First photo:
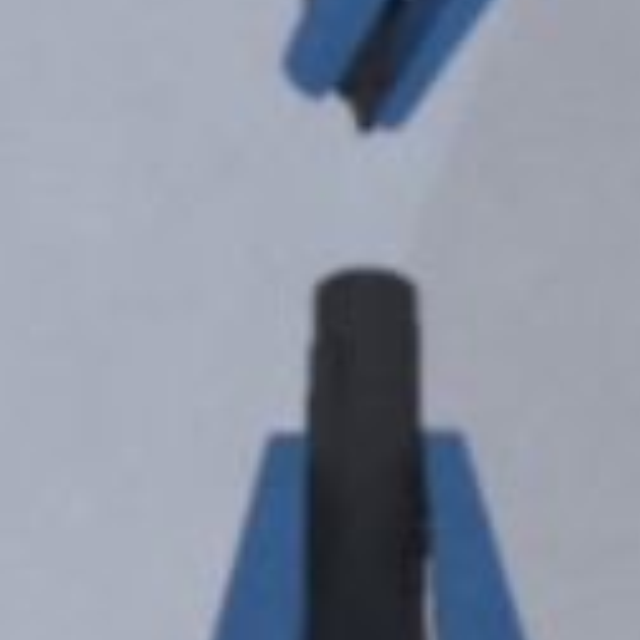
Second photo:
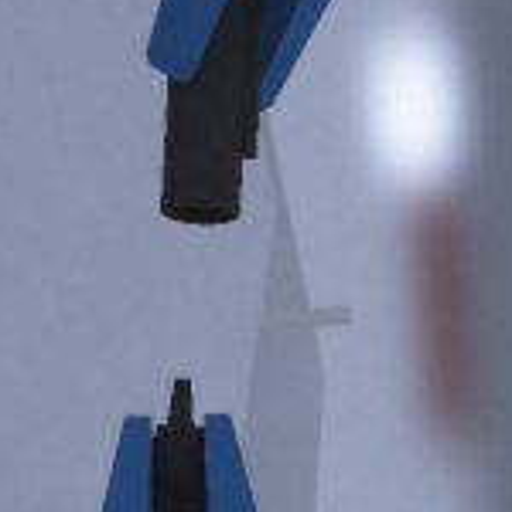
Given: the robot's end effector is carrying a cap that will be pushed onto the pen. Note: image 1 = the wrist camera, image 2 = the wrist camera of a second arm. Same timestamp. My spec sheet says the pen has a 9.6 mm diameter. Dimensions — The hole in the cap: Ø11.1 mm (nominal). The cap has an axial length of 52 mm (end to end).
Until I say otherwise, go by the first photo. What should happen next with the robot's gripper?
Swing the cap's back end 4.0° right and 4.3° towards the camera, pivoting on its leading end. Move the cap 2 mm right. Then guide it straight on.
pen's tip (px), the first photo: [365, 128]
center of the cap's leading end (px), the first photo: [366, 293]
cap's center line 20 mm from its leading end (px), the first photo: [366, 433]
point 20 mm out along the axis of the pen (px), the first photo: [376, 240]
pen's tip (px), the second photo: [182, 378]
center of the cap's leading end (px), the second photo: [200, 215]
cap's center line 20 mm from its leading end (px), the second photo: [206, 104]
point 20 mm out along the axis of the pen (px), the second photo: [188, 263]
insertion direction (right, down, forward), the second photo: [-0.05, 1.00, 0.02]
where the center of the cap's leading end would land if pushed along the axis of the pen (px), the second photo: [191, 378]
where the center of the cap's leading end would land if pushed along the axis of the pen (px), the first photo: [352, 128]
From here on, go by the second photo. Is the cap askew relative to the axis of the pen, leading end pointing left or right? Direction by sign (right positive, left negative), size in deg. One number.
-0.2
